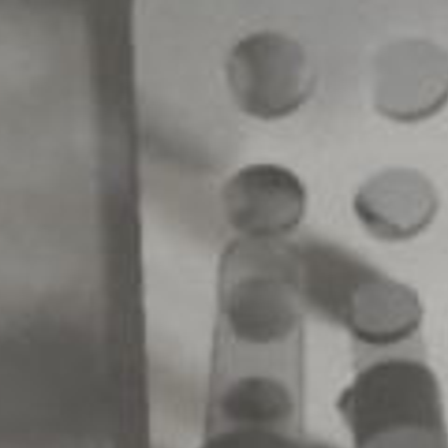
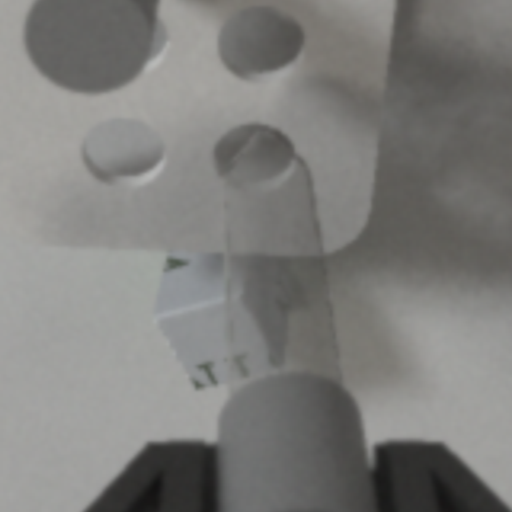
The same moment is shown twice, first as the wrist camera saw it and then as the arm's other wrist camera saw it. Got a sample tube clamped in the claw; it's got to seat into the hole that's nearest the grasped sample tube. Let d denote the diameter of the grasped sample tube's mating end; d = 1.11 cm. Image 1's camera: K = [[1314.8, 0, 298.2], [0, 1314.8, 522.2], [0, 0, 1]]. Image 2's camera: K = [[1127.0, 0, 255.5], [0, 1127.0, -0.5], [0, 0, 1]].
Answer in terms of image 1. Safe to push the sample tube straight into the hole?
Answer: No. Swing the sample tube's rear end 3 deg right, pivoting on its tip. Move the sample tube 5.5 mm to the far side. Then push it straight in.
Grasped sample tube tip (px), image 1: (264, 227)
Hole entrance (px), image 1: (264, 202)
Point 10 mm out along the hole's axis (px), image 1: (265, 240)
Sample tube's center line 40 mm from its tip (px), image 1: (254, 427)
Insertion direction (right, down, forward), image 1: [-0.04, -0.71, 0.71]
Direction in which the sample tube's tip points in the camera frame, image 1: [0.01, -0.72, 0.69]
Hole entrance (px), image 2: (261, 45)
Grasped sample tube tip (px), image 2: (263, 140)
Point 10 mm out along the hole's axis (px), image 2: (261, 82)
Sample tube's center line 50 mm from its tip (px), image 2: (291, 447)
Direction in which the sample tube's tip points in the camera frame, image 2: [-0.04, -0.44, 0.90]
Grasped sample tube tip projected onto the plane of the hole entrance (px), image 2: (262, 78)
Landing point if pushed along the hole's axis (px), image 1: (262, 168)
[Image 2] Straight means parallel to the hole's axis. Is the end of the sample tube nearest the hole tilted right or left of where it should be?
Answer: left
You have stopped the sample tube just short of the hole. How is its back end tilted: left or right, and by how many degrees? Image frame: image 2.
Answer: Right, 3°
